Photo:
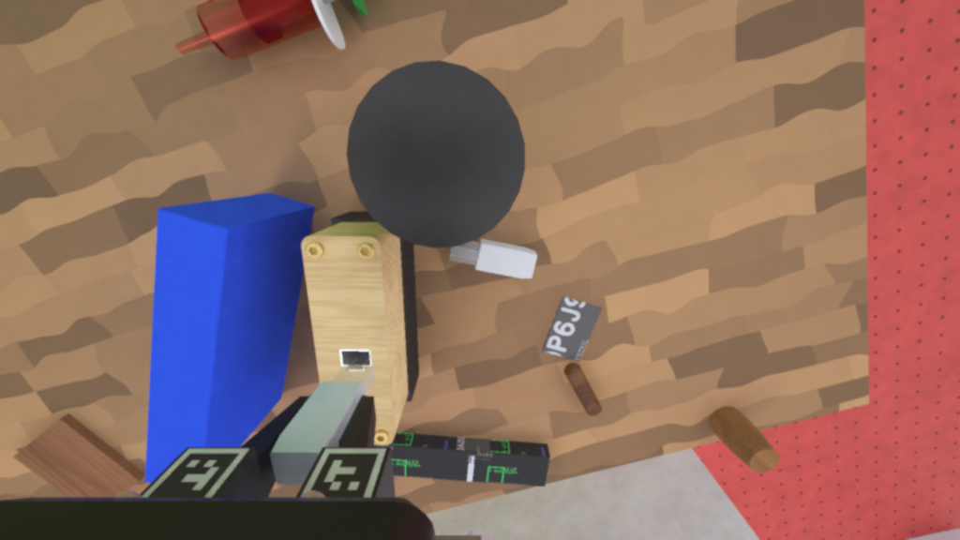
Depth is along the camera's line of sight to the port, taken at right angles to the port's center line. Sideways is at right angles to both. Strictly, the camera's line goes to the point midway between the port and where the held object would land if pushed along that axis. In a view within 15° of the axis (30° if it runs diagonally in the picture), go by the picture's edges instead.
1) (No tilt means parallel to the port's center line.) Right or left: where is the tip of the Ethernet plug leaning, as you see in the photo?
right
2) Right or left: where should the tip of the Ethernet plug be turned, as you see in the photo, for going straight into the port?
left
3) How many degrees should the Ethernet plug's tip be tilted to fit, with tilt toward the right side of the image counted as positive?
-2°
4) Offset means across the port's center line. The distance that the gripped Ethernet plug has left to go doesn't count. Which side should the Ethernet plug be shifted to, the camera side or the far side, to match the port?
The far side, 5.2 mm.
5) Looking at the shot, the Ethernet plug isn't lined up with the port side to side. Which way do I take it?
Left
